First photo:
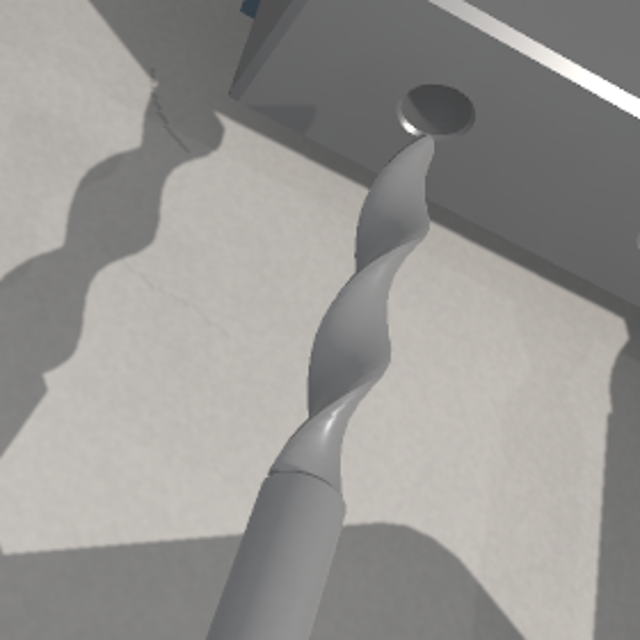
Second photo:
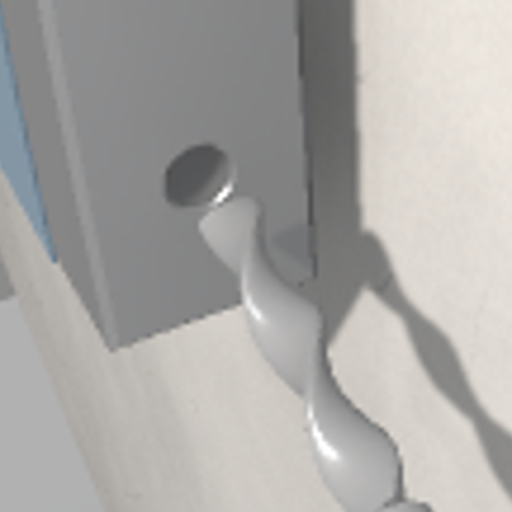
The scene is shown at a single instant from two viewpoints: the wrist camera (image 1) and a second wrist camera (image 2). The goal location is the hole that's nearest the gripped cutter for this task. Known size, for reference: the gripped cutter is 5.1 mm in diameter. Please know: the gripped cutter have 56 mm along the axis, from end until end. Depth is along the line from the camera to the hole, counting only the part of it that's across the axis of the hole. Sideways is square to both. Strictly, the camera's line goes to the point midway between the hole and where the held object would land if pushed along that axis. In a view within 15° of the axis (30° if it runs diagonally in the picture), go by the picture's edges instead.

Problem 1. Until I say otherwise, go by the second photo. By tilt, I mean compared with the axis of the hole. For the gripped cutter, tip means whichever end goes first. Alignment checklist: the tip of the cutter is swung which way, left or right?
right

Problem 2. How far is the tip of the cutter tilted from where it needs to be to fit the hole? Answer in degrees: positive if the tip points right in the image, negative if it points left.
+8°

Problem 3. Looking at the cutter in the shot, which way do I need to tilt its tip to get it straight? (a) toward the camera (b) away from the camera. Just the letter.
b

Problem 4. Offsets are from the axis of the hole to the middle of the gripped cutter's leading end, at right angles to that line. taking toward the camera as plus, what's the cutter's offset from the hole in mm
-1 mm

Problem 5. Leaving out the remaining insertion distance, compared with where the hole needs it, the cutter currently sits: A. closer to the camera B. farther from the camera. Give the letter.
B

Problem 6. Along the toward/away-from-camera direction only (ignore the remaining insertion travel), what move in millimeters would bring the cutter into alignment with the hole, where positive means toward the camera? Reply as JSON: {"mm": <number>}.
{"mm": 1}
